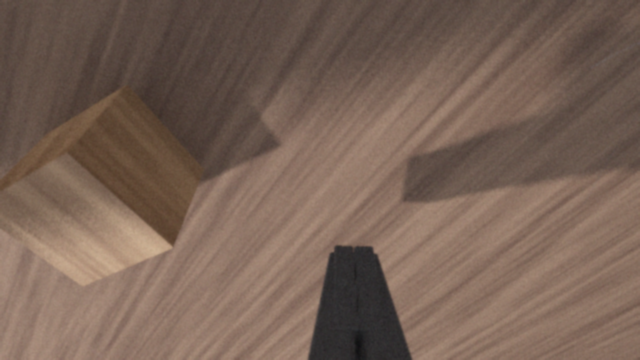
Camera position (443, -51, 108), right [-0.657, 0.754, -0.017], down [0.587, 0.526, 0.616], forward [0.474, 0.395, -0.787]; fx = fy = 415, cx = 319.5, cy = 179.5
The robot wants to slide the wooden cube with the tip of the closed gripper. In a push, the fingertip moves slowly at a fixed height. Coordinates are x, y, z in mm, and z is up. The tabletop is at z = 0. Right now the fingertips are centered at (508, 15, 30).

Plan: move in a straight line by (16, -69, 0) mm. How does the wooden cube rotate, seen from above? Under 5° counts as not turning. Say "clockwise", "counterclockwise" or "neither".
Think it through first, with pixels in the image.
The push goes from (351, 267) to (95, 170).
In the image, it goes mostly left.
The center of mass is at (104, 186). Projected to the push's height, it's at (83, 217).
The push's line passes above the center of mass.
Pushing left, above the center of mass, turns it counterclockwise.
Answer: counterclockwise

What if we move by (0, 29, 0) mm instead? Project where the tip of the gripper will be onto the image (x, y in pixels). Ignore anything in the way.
(418, 307)

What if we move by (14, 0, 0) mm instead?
(319, 289)

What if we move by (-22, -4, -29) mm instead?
(387, 154)

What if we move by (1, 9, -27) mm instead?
(366, 218)

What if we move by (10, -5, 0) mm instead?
(314, 276)

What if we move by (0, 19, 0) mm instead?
(397, 295)

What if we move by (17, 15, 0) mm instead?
(349, 314)
